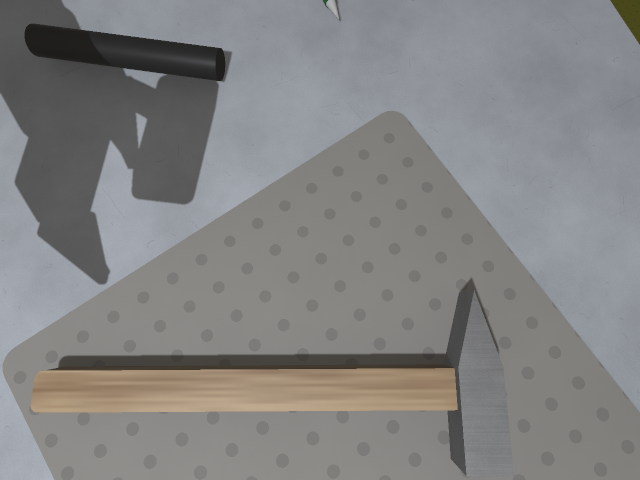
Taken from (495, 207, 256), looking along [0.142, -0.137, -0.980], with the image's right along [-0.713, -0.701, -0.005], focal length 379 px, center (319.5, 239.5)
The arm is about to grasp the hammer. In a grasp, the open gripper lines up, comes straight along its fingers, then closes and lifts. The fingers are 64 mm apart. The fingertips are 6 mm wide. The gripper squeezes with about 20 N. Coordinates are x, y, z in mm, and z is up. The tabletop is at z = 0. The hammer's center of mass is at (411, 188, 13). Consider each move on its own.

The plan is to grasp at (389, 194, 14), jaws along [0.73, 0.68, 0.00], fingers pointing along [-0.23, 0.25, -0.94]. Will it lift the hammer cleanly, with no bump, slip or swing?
Yes

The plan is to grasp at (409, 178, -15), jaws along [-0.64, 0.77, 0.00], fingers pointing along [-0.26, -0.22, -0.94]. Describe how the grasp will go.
A finger hits the table on the way in.

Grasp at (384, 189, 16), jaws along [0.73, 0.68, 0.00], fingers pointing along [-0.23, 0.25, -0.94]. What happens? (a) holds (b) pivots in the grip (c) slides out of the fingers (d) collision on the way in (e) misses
a

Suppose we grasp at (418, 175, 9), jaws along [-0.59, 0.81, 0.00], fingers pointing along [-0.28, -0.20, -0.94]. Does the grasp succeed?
Yes.

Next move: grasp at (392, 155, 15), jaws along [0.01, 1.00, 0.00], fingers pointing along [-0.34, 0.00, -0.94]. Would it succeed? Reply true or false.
false

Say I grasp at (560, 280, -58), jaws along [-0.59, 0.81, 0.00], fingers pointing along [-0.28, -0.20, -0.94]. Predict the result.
A finger hits the hammer on the way in.

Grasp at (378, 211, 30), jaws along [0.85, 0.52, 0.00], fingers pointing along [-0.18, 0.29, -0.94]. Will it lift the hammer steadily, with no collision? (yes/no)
no
